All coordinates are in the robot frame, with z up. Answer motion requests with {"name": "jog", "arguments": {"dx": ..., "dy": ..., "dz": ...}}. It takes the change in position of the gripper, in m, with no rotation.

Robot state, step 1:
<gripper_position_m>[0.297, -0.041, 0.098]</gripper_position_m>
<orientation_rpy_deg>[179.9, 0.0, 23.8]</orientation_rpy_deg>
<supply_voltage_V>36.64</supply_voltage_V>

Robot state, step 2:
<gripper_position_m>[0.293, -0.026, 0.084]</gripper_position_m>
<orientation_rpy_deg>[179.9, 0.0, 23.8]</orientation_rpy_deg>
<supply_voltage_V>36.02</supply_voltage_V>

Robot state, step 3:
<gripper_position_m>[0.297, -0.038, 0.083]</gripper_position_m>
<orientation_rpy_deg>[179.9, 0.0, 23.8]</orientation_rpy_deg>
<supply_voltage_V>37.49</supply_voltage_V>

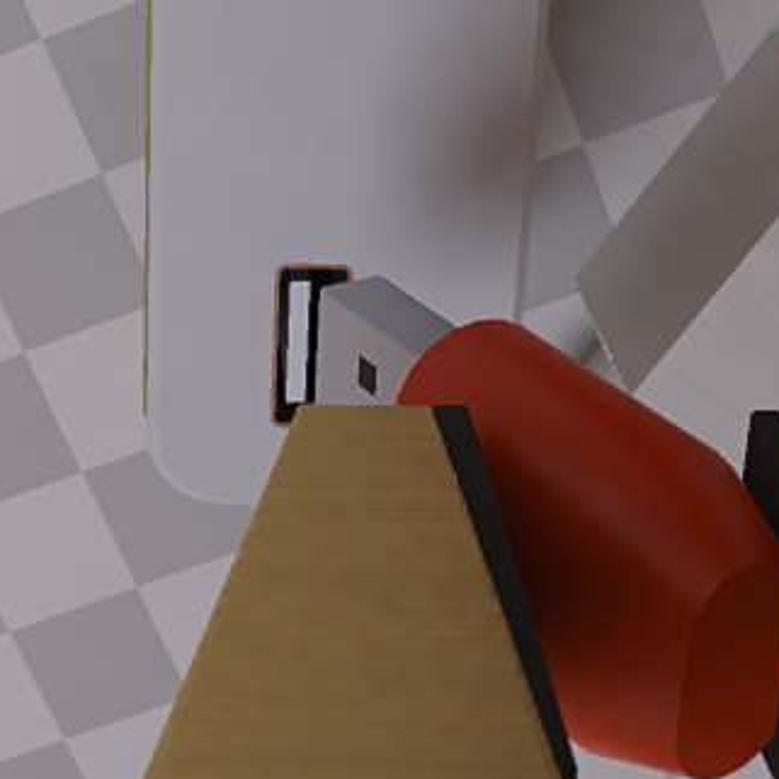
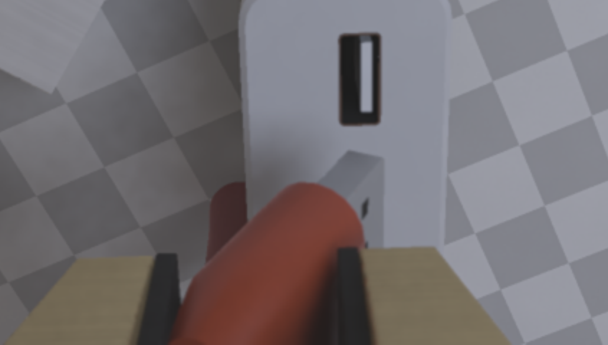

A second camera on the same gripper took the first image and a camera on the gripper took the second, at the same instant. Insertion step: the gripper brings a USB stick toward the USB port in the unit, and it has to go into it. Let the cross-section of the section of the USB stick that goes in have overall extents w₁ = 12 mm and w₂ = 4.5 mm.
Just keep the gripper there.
{"name": "jog", "arguments": {"dx": 0.000, "dy": 0.000, "dz": 0.000}}
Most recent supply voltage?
37.49 V
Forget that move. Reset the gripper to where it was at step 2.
{"name": "jog", "arguments": {"dx": -0.004, "dy": 0.012, "dz": 0.001}}
